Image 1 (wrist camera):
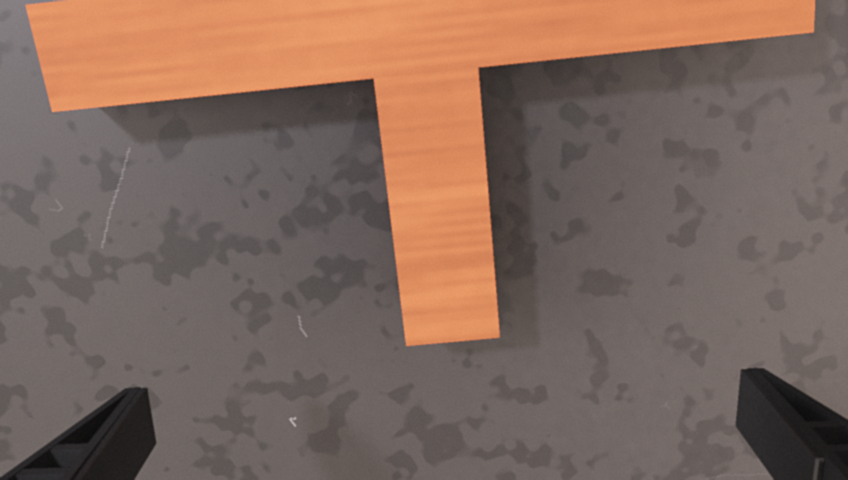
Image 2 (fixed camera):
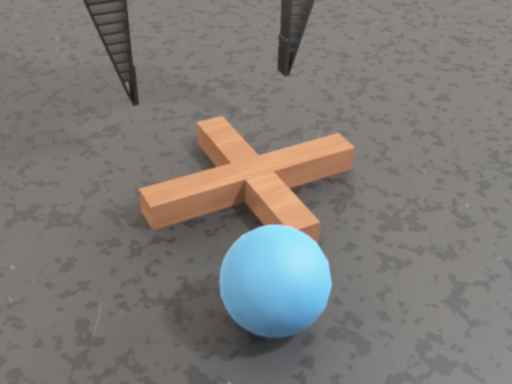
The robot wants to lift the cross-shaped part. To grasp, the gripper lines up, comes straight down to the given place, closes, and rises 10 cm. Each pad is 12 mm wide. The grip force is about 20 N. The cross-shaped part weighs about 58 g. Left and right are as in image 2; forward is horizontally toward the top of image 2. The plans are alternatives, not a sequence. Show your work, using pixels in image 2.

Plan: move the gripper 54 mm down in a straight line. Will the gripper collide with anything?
Path of the gripper's tip: [211, 86] to [213, 150]
Height above the table: 43 mm to -11 mm
After 44 mm, a finger hits the table at [143, 158].
Answer: Yes

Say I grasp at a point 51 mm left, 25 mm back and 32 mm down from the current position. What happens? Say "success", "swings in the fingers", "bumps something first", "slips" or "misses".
Open fingertips: [60, 160] and [210, 127]
Their height above the table: 11 mm
Way in: a finger hits the cross-shaped part at [210, 119].
Answer: bumps something first
